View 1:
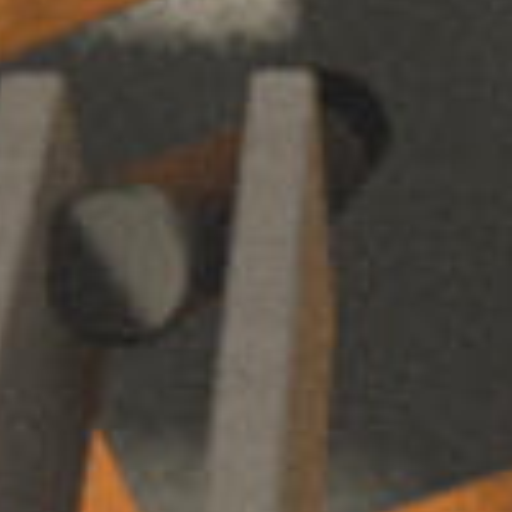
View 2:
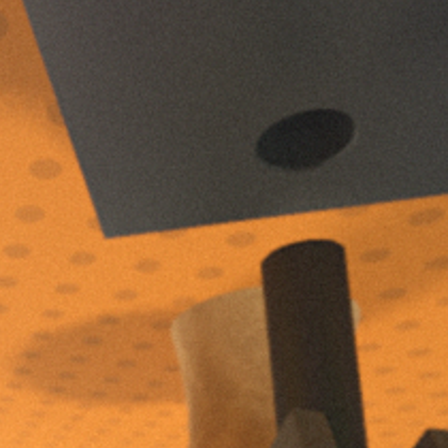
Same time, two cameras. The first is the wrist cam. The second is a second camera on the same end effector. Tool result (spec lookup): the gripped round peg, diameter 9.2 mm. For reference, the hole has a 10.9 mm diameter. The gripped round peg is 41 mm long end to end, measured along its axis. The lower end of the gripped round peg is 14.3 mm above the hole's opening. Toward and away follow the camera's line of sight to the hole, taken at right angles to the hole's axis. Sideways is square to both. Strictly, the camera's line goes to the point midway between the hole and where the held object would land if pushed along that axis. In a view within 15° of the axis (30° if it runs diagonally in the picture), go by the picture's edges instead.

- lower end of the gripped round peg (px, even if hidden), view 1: [308, 163]
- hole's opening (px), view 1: [325, 134]
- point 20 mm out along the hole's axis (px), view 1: [285, 195]
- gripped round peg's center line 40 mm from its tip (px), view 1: [120, 263]
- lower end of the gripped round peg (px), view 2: [301, 252]
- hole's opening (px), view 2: [305, 142]
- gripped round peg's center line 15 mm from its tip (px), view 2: [314, 377]
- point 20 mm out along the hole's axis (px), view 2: [315, 294]
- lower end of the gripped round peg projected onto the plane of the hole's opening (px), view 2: [295, 147]
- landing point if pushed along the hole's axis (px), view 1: [334, 123]
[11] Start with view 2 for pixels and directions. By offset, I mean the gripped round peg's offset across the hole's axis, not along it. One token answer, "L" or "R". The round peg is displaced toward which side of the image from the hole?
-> L
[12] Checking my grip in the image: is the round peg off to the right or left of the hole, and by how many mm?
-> Left, 1 mm
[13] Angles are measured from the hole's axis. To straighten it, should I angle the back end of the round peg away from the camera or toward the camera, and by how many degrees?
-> Toward the camera, 8.0 degrees
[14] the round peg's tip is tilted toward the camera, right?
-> yes
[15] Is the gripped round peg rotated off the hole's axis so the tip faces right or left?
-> left
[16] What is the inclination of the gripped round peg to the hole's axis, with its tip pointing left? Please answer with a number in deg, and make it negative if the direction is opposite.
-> 2.3
